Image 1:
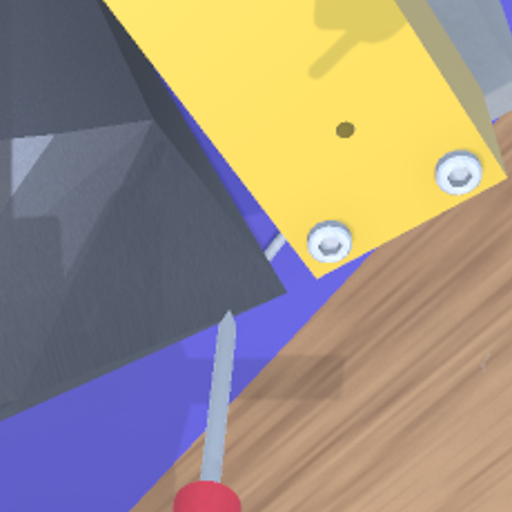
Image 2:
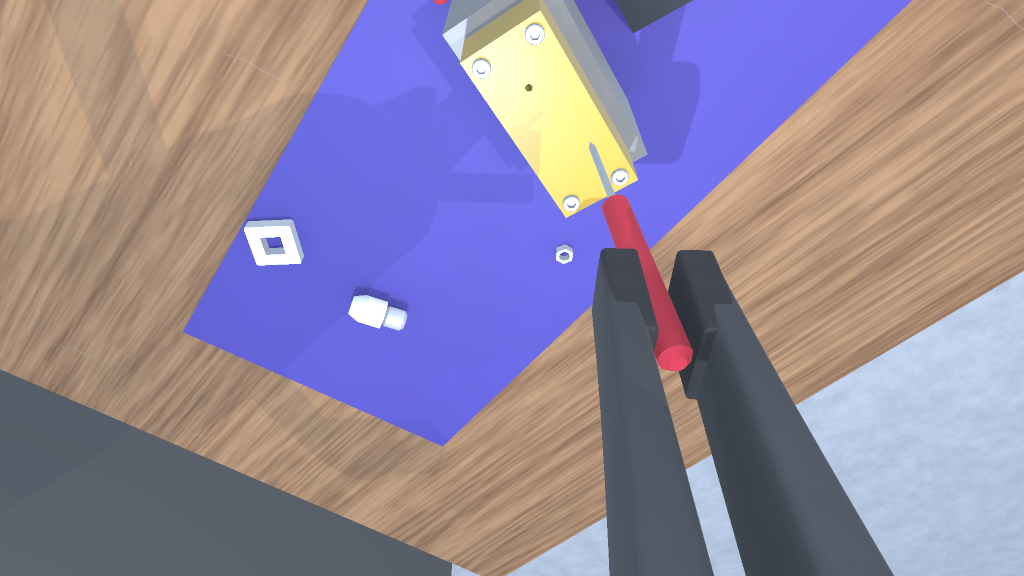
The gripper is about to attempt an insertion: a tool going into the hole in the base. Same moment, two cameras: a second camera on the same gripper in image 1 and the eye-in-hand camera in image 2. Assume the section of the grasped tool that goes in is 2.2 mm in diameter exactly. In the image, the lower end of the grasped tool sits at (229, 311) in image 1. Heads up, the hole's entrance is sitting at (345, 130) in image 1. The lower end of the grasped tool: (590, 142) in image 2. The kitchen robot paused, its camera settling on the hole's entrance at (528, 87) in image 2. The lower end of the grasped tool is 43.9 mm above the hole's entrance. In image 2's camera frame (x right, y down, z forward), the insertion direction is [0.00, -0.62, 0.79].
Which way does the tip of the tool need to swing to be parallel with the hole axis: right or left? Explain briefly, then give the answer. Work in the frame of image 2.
Tip at (590, 142)
50 mm back along its center line: (627, 236)
If it were straight, that would be at (609, 230)
The difference has a component of 17.3 px right
At about 4.05 px/mm, that's 17.3 / 4.05 = 4.3 mm
Its tail end leans asin(4.3 / 50) = 5° that way, so its tip points left
=> right
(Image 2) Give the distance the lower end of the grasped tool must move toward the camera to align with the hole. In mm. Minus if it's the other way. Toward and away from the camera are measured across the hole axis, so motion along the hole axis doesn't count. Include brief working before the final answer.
Image 2: tip at (590, 142), hole at (528, 87)
Image 1: tip at (229, 311), hole at (345, 130)
Let g be the gap along the axis, d the offset away from image 2's camera, and s the offset to the right in image 2
s ≈ 17.8 mm
In image 2 it looks 17.4 mm out along the axis: 0.36 g + 0.93 d - 0.1 s = 17.4
In image 1 it looks 19.7 mm out along the axis: 0.52 g - 0.85 d = 19.7
Solving: g = 43.9 mm, d = 3.6 mm
=> +3.6
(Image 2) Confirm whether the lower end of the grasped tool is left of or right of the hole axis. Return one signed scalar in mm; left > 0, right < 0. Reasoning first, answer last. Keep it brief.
Tip at (590, 142), hole at (528, 87)
Gap along the axis ≈ 43.9 mm
Pushed straight in, it lands at (578, 89)
Its miss has a component of 49.2 px right
Scale that way ≈ 2.76 px/mm
Offset = 49.2 / 2.76 = 17.8 mm
=> -17.8
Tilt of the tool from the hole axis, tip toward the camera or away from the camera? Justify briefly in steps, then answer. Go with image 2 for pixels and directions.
If it were straight, the tool would be seen about 26° from end-on
It's seen about 30° from end-on
Its tail end leans 30 - 26 = 4° away from the camera, so its tip points toward the camera
=> toward
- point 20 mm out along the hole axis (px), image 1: (357, 206)
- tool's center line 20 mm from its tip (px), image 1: (218, 411)
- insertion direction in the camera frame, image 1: [0.00, -0.65, 0.76]
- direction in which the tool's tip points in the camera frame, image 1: [0.09, -0.62, 0.78]
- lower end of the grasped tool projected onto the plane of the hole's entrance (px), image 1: (220, 129)
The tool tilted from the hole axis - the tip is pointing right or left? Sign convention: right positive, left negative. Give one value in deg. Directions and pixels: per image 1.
+5
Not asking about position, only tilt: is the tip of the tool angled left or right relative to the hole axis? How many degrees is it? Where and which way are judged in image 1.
5° right
